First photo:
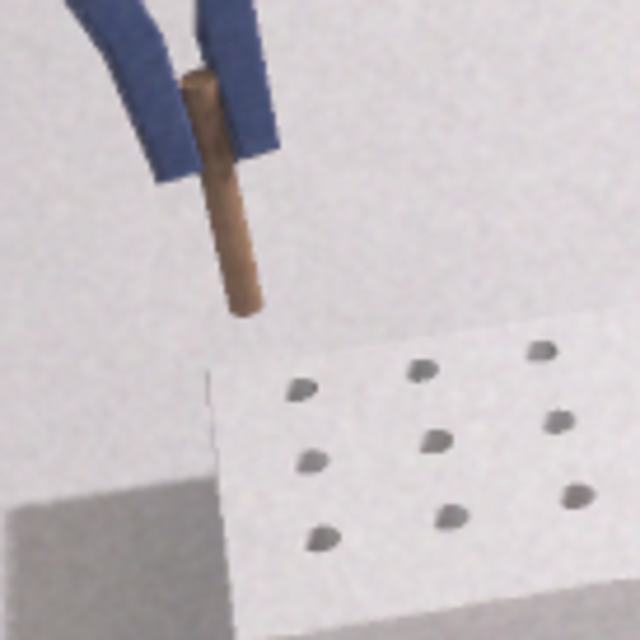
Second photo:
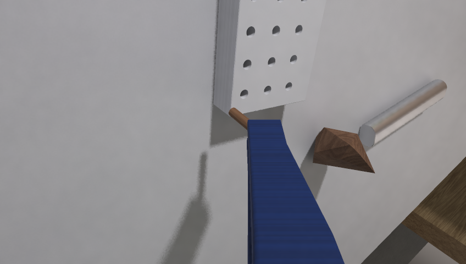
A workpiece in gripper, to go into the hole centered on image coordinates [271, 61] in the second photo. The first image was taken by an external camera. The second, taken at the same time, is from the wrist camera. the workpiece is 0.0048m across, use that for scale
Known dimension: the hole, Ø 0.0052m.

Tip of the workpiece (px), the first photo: (246, 306)
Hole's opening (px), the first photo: (434, 441)
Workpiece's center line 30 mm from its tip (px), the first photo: (206, 120)
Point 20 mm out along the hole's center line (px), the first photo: (419, 315)
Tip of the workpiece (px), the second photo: (232, 111)
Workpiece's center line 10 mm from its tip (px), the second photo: (243, 120)
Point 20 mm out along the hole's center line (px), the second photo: (297, 73)
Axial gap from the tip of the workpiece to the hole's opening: 6.7 mm
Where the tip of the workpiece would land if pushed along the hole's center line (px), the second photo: (225, 106)
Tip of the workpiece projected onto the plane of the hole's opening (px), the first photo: (252, 347)
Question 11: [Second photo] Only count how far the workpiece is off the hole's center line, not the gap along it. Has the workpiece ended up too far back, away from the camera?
No
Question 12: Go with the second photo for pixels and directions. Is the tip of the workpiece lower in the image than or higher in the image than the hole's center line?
Lower
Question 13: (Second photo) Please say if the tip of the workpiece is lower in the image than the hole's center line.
Yes
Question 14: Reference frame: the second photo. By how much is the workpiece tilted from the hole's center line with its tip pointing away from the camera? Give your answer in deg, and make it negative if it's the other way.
-2.0
